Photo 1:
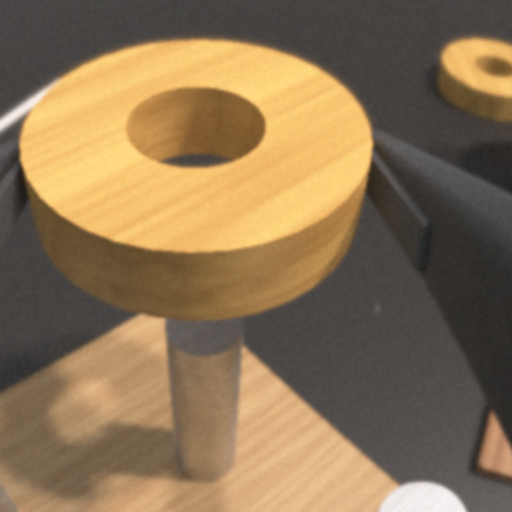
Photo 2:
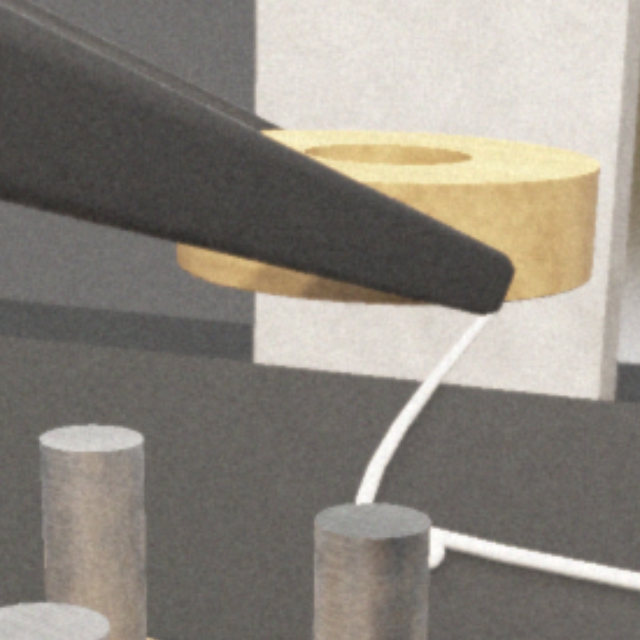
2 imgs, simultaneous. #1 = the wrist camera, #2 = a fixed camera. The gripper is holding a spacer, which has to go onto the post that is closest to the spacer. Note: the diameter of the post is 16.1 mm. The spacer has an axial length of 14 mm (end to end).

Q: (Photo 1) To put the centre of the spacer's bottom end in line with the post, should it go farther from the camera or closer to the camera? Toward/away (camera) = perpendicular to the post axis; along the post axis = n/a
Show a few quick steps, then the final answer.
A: Photo 1: lower end at [196, 193], post at [204, 324]
Photo 2: lower end at [385, 264], post at [373, 520]
Let g be the gap along the axis, d the offset away from photo 1's camera, and s the offset to the right in photo 1
s ≈ -1.0 mm
In photo 1 it looks 22.0 mm out along the axis: 0.61 g + 0.79 d = 22.0
In photo 2 it looks 33.7 mm out along the axis: 0.95 g + 0.06 d - 0.3 s = 33.7
Solving: g = 35.1 mm, d = 0.7 mm
=> Closer

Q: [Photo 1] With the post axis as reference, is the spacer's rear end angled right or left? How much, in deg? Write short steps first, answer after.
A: Lower end at [196, 193]
10 mm back along its center line: [196, 145]
If it were straight, that would be at [195, 145]
The difference has a component of 0.4 px right
At about 6.29 px/mm, that's 0.4 / 6.29 = 0.1 mm
Its rear end leans asin(0.1 / 10) = 1° that way, so its lower end points left
=> Right, 1°

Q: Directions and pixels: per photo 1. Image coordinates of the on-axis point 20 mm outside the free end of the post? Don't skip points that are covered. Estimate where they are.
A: [203, 257]

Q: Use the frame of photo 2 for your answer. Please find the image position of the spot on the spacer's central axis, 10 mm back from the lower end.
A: [387, 187]

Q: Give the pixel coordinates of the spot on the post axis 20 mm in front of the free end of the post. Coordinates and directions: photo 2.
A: [377, 378]

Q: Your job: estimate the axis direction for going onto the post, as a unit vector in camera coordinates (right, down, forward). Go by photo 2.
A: [-0.04, 0.93, 0.36]

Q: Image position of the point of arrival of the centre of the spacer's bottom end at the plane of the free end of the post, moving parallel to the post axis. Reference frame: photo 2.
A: [377, 517]

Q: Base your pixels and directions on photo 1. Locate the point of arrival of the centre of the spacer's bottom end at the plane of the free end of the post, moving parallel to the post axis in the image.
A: [199, 321]

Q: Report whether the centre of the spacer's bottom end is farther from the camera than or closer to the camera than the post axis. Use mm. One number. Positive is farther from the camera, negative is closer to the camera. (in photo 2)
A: 1.1
